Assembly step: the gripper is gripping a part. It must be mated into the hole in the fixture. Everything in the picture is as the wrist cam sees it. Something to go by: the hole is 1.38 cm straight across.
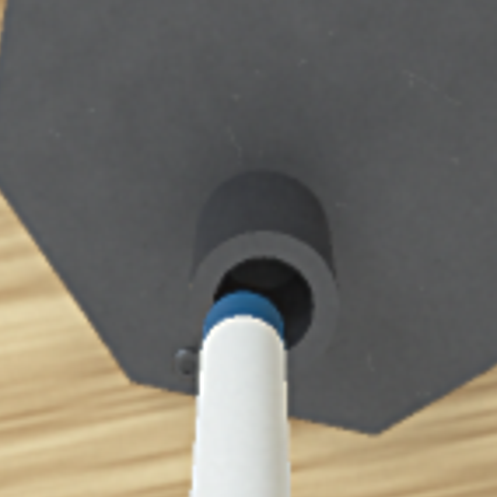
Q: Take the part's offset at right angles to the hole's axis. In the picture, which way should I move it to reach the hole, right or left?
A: right

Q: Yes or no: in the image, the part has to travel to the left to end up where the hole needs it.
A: No

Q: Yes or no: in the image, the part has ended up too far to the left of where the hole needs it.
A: Yes

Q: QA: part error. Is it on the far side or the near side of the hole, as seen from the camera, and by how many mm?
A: Near side, 4.2 mm

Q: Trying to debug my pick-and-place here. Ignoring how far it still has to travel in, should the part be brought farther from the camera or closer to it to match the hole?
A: Farther
